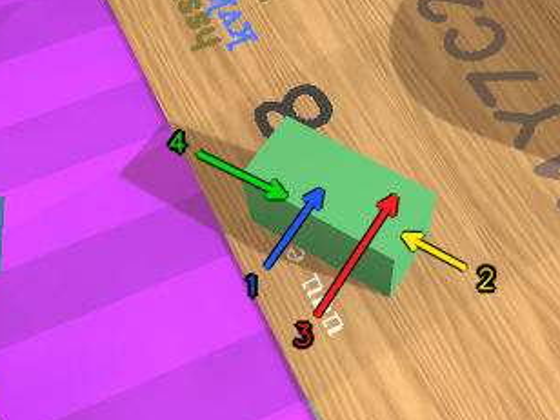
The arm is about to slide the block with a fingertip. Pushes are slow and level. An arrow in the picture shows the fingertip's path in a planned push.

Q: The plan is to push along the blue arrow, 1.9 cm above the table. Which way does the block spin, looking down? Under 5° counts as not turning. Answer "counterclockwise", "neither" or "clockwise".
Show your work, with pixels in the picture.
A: The push goes from (267, 266) to (320, 191).
In the picture, it goes mostly up.
The center of mass is at (338, 208). Projected to the push's height, it's at (338, 203).
The push's line passes left of the center of mass.
Pushing up, left of the center of mass, turns it clockwise.
Answer: clockwise
